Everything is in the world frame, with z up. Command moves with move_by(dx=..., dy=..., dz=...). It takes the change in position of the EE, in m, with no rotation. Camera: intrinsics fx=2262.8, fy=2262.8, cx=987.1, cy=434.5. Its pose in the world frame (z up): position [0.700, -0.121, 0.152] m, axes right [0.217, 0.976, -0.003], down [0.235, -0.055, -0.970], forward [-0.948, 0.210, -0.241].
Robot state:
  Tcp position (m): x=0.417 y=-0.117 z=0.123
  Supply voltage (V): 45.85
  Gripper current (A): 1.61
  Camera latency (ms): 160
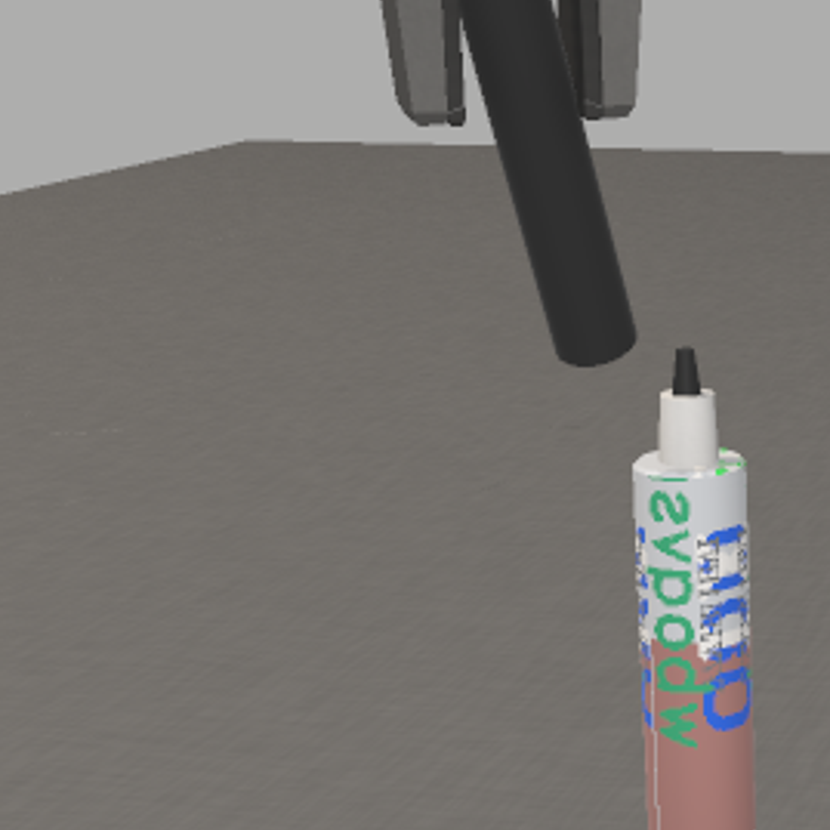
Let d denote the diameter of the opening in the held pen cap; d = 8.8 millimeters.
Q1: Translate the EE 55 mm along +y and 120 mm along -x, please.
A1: move_by(dx=-0.120, dy=0.055, dz=0.000)
